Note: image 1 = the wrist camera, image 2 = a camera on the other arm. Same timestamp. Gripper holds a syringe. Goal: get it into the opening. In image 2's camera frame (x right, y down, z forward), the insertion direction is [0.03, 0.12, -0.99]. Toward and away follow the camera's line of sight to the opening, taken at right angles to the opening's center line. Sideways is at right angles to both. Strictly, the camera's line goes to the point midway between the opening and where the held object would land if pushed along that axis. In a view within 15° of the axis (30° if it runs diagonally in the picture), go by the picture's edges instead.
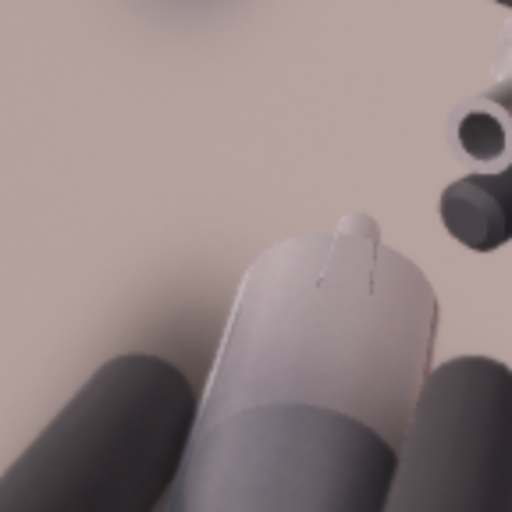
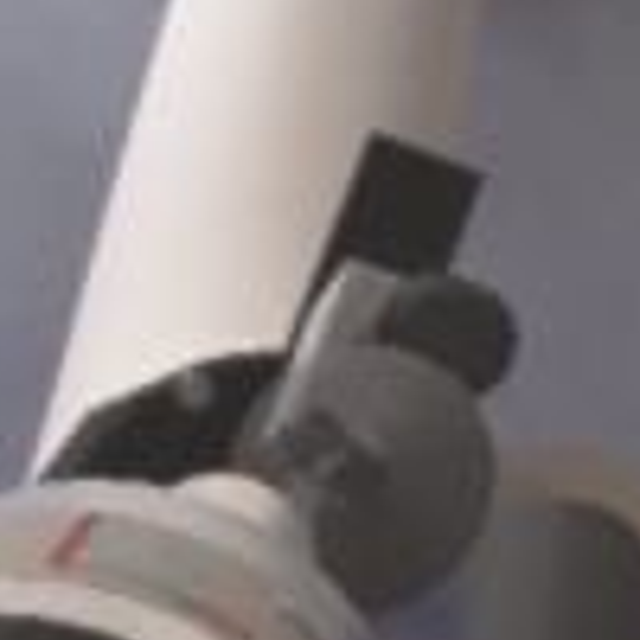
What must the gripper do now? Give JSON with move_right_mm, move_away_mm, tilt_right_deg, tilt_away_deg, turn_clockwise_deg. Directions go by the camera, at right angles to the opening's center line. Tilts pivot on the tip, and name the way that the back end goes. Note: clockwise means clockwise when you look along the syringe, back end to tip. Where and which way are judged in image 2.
{"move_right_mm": -1.6, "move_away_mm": 0.2, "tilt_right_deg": -19, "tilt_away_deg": -20, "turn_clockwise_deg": 0}
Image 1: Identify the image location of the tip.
(359, 228)
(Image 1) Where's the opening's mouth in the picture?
(481, 136)
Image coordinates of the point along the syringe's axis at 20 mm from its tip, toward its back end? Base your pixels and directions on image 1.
(330, 350)
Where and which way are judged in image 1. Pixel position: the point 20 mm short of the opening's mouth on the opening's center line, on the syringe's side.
(406, 184)
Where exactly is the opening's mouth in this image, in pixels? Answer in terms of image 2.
(222, 566)
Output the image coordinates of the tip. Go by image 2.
(316, 441)
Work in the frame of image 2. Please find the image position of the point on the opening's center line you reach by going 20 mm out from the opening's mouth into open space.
(272, 475)
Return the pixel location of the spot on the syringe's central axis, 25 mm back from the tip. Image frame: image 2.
(392, 503)
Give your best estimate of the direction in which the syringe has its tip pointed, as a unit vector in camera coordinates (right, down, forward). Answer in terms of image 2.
[-0.10, -0.33, -0.94]
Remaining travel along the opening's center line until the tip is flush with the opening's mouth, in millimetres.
30.9 mm
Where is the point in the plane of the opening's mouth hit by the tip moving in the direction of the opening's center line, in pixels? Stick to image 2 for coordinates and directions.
(248, 575)
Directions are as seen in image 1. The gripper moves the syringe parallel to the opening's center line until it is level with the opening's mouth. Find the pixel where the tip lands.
(482, 147)
